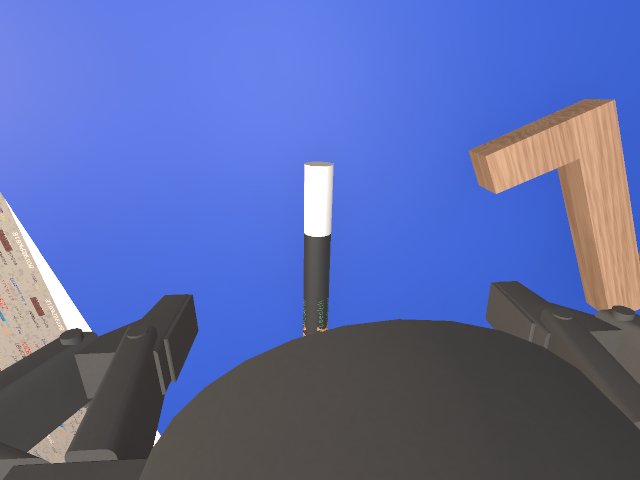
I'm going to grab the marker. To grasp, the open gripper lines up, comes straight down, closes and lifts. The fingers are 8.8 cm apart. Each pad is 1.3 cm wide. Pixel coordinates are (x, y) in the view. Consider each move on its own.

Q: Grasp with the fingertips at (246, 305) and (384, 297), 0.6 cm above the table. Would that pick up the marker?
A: Yes.

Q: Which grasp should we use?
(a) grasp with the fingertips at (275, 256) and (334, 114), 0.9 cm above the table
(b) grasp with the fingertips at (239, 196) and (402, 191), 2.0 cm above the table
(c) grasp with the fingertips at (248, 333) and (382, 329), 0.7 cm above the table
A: (c)

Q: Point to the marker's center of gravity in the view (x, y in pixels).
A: (316, 277)

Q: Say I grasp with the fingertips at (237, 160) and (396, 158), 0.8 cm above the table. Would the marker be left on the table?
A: No.

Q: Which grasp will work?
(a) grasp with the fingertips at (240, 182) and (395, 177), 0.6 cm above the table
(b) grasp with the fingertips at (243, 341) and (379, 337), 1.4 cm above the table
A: (a)

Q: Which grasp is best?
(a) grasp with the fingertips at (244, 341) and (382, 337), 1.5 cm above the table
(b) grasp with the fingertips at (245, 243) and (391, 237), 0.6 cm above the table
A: (b)

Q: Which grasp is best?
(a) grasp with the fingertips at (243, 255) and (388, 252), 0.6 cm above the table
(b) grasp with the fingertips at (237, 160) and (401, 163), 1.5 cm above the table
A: (a)
